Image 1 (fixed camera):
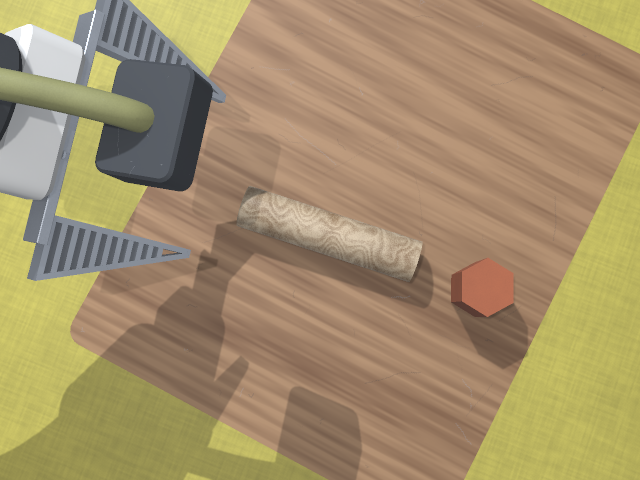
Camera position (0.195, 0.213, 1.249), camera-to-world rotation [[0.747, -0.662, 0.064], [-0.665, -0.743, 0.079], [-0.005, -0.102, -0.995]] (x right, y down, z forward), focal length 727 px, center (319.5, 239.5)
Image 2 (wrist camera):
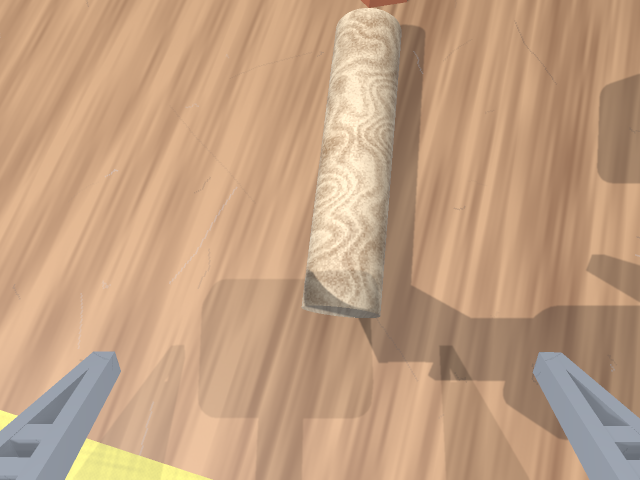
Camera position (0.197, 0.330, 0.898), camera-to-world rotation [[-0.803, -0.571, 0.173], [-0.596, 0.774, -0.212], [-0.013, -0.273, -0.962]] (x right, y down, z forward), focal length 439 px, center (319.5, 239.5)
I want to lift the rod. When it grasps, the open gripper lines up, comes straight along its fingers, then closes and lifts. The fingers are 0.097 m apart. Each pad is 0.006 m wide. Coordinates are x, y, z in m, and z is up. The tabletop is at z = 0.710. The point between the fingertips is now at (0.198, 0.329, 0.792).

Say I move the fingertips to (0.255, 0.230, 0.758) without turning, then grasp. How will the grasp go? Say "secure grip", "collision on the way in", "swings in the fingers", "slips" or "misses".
misses

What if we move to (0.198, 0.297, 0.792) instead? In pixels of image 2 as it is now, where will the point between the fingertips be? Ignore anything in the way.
(403, 252)

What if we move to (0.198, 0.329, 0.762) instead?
(325, 362)
